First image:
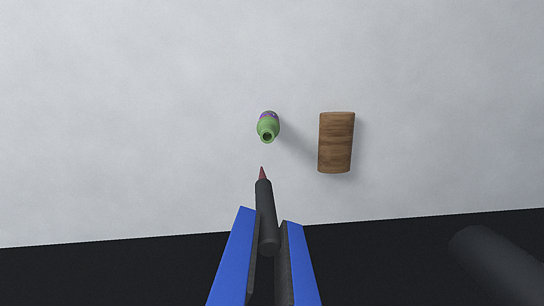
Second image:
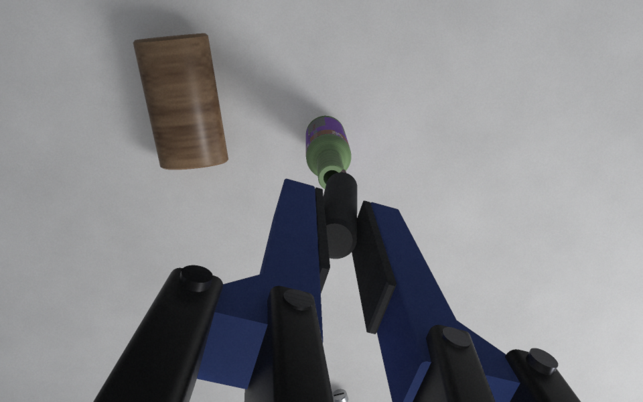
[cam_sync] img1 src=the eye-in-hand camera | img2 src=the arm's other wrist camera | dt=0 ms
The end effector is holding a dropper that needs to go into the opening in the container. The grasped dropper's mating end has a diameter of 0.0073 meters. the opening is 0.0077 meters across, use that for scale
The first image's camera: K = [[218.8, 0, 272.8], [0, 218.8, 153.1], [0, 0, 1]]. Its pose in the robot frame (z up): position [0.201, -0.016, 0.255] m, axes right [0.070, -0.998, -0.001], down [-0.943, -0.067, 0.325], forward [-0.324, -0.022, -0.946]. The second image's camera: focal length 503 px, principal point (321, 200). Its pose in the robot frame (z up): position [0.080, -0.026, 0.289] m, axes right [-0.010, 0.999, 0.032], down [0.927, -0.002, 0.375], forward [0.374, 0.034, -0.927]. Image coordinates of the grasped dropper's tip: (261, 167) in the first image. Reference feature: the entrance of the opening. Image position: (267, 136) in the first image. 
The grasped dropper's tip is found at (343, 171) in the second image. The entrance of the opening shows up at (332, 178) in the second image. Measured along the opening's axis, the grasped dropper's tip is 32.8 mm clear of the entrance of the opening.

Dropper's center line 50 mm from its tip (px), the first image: (266, 213)
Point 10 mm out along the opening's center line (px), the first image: (266, 139)
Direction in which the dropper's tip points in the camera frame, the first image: [-0.10, -0.42, 0.90]
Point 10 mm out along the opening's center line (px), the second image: (333, 185)
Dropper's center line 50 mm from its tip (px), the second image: (338, 211)
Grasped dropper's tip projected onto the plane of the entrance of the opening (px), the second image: (338, 147)
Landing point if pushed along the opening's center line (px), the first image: (263, 152)
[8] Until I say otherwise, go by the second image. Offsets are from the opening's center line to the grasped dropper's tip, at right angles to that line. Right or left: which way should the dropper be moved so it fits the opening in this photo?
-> left
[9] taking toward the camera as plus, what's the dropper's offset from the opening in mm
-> +13.6 mm
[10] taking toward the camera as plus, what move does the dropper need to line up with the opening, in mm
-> -13.6 mm
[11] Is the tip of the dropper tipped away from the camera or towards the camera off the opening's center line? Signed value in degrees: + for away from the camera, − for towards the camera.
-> 7
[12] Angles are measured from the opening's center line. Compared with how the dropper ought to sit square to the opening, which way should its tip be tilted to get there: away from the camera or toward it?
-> Toward it
